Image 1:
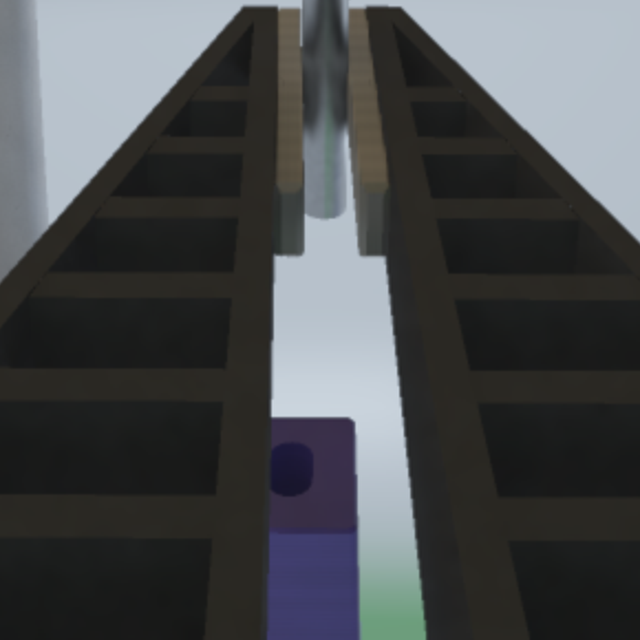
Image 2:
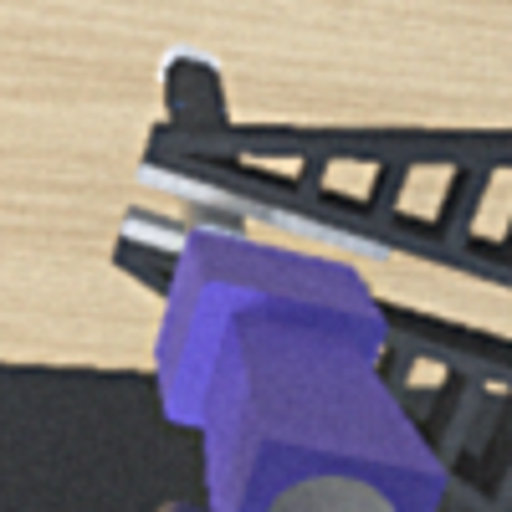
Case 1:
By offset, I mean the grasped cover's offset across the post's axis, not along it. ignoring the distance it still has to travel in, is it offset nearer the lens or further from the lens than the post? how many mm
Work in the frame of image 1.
nearer the lens, 1.0 mm

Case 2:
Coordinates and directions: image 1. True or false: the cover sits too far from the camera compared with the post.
False

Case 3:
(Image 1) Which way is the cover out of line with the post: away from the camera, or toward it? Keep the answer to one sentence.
It is out of line toward the camera.

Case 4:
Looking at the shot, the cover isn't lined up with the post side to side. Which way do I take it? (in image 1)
Right

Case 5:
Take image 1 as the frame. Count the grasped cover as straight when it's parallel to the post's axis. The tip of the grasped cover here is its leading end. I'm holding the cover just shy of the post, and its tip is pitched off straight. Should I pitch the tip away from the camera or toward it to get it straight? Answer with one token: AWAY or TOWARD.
TOWARD

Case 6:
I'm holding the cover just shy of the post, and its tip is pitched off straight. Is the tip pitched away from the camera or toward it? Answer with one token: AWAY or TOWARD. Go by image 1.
AWAY

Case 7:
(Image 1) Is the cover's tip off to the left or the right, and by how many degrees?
The left, 2°
